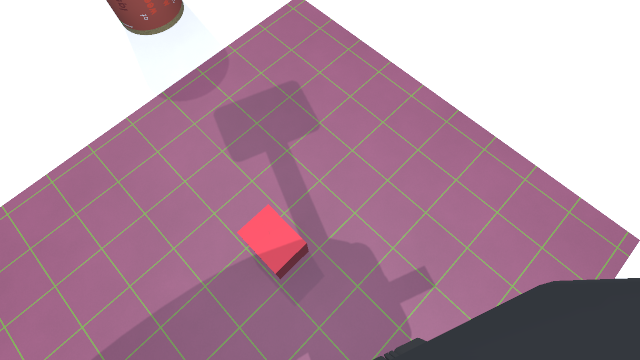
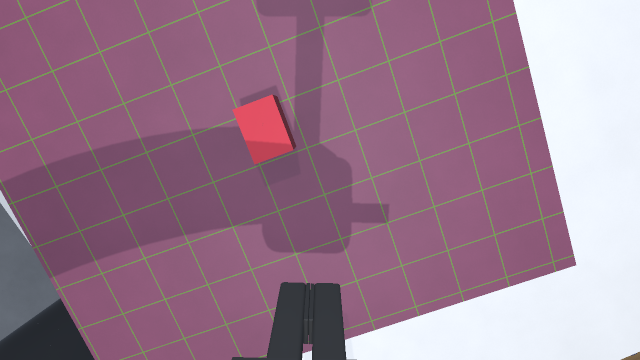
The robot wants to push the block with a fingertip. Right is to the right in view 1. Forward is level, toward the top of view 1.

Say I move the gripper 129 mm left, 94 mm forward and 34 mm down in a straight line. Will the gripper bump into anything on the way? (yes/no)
no
